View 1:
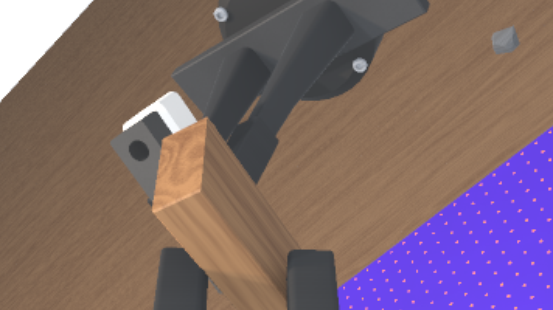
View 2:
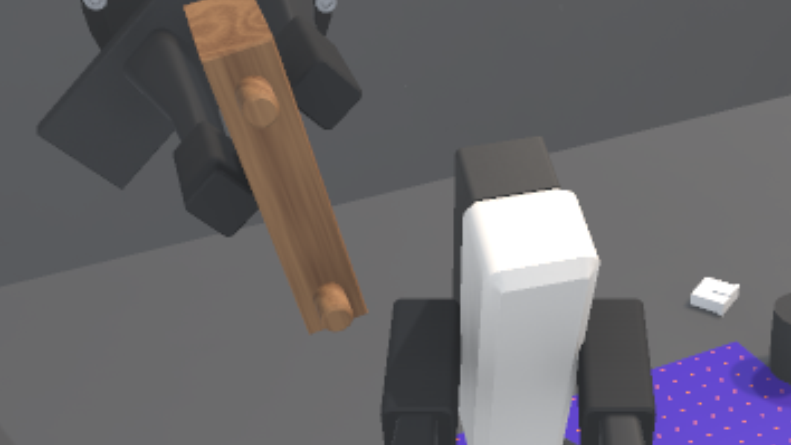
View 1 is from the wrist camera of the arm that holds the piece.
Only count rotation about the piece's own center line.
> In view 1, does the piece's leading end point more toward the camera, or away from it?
away
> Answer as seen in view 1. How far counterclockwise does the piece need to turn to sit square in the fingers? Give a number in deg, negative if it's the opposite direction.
-31
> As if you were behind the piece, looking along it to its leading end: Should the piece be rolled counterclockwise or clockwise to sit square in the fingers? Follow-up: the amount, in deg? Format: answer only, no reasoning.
clockwise, 31°
